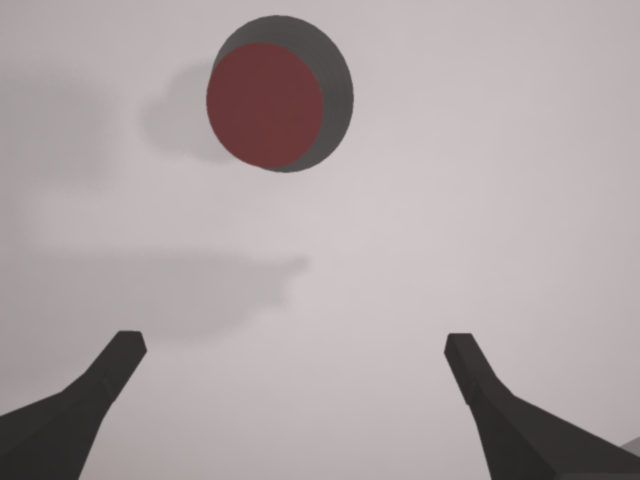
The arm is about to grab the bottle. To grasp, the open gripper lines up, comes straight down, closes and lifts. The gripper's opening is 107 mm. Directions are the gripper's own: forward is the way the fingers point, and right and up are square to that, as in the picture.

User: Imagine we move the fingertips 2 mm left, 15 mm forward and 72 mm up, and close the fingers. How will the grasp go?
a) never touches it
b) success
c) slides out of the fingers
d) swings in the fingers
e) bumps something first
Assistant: b

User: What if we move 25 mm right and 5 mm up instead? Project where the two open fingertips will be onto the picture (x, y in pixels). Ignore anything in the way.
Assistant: (213, 329) and (519, 331)

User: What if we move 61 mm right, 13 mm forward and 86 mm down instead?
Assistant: (317, 453) and (529, 455)

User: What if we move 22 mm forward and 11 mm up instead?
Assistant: (165, 281) and (431, 282)

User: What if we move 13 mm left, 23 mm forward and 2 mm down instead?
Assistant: (142, 305) and (394, 306)

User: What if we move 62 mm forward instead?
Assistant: (203, 256) and (405, 257)

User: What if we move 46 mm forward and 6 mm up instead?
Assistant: (189, 262) and (414, 263)

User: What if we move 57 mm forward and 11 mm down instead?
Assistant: (203, 279) and (405, 280)
